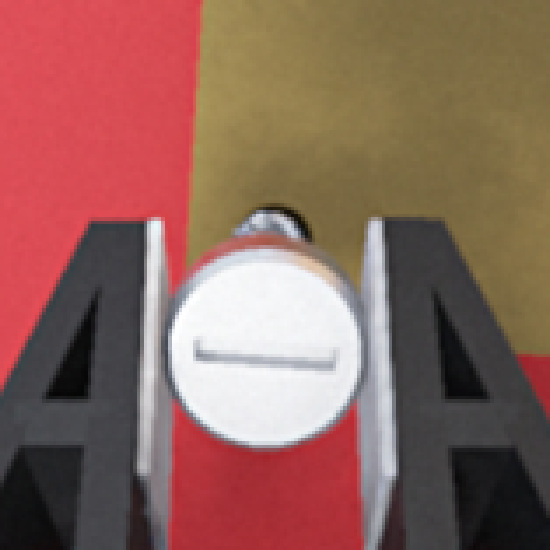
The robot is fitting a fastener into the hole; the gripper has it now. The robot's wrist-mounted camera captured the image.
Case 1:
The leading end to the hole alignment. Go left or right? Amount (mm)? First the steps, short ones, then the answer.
Leading end at (268, 251), hole at (274, 242)
Gap along the axis ≈ 27.2 mm
Pushed straight in, it lands at (267, 207)
Its miss has a component of 7.6 px left
Scale that way ≈ 8.31 px/mm
Offset = 7.6 / 8.31 = 0.9 mm
Answer: Right, 0.9 mm
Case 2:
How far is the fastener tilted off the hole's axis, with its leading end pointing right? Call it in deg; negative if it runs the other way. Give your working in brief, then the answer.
Leading end at (268, 251)
30 mm back along its center line: (265, 336)
If it were straight, that would be at (270, 328)
The difference has a component of 4.4 px left
At about 13.26 px/mm, that's 4.4 / 13.26 = 0.3 mm
Its back end leans asin(0.3 / 30) = 1° that way, so its leading end points right
Answer: 1
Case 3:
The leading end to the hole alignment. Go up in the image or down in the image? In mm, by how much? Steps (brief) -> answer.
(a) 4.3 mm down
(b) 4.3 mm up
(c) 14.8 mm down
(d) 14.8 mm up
Leading end at (268, 251), hole at (274, 242)
Gap along the axis ≈ 27.2 mm
Pushed straight in, it lands at (267, 207)
Its miss has a component of 34.9 px up in the image
Scale that way ≈ 8.19 px/mm
Offset = 34.9 / 8.19 = 4.3 mm
Answer: a
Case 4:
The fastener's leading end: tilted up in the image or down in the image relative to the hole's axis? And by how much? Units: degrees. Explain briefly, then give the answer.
Leading end at (268, 251)
30 mm back along its center line: (265, 336)
If it were straight, that would be at (270, 328)
The difference has a component of 7.3 px down in the image
At about 12.82 px/mm, that's 7.3 / 12.82 = 0.6 mm
Its back end leans asin(0.6 / 30) = 1° that way, so its leading end points up in the image
Answer: Up, 1 deg
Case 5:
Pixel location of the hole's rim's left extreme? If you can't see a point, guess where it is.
(237, 242)
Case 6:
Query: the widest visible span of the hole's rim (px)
75 px
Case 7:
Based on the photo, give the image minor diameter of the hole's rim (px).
74 px
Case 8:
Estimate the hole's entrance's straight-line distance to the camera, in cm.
15.1 cm
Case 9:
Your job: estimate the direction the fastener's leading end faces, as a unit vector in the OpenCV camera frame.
[0.04, -0.23, 0.97]
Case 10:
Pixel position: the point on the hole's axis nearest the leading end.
(277, 293)
